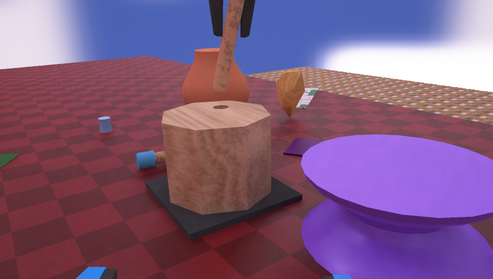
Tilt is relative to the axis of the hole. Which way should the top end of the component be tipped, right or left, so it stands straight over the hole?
It should be tipped left.
